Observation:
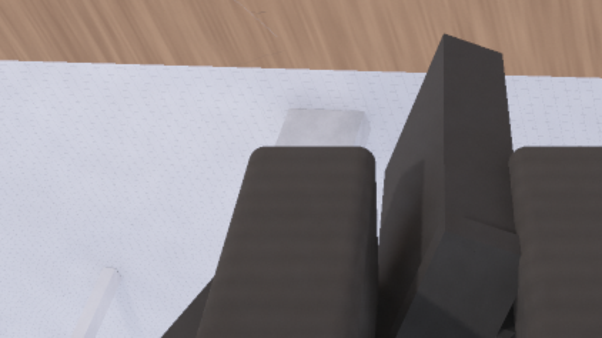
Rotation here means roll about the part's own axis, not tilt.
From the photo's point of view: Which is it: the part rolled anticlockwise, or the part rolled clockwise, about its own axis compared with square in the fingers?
Clockwise

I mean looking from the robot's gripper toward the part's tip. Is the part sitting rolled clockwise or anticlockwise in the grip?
Clockwise
